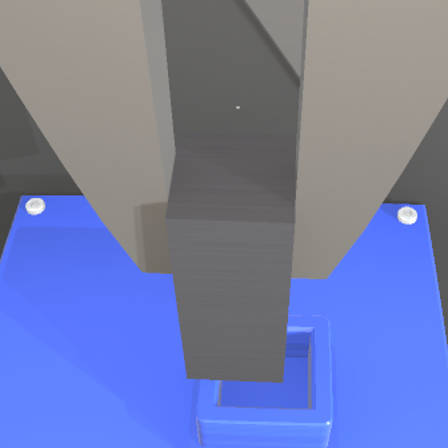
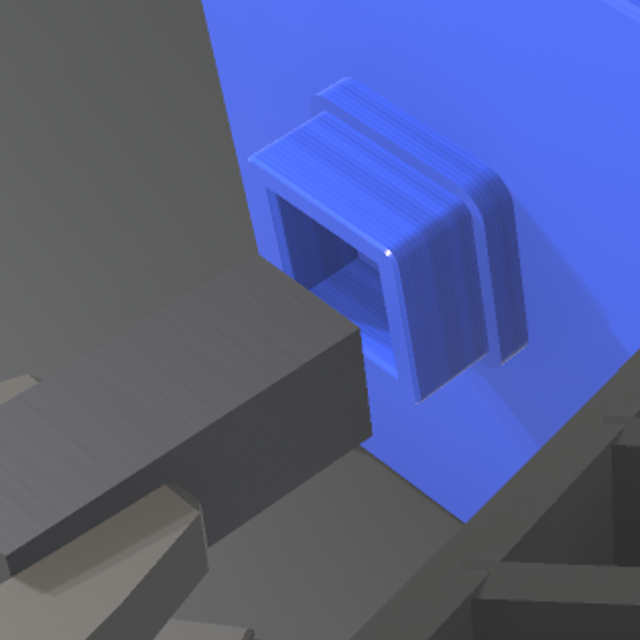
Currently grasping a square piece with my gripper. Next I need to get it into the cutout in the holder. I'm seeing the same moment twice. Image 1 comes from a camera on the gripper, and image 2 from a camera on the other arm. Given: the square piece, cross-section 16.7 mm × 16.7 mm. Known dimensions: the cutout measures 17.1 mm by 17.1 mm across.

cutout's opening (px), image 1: (265, 365)
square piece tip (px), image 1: (237, 340)
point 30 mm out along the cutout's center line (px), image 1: (269, 260)
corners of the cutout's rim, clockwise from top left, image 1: (222, 327), (311, 329), (312, 406), (217, 403)
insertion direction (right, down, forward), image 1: [0.00, 0.65, 0.76]
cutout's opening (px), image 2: (332, 283)
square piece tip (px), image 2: (315, 344)
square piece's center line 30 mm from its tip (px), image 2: (77, 496)
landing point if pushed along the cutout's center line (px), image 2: (364, 310)
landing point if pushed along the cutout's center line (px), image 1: (237, 361)
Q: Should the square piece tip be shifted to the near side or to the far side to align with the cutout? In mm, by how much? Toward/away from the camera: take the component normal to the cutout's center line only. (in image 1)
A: near side, 1 mm
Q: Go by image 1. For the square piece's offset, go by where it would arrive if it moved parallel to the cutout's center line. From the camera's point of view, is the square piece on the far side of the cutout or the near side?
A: The far side
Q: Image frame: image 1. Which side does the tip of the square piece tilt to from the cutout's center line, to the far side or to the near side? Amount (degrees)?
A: far side, 3.0 deg
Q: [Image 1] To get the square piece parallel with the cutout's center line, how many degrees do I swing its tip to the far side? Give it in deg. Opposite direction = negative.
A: -3.0
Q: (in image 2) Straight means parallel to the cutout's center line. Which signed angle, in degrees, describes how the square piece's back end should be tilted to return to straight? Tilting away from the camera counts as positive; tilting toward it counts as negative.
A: +2.2°
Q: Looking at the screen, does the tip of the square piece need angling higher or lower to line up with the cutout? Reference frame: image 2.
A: Higher
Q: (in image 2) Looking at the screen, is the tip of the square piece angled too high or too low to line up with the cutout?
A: Too low
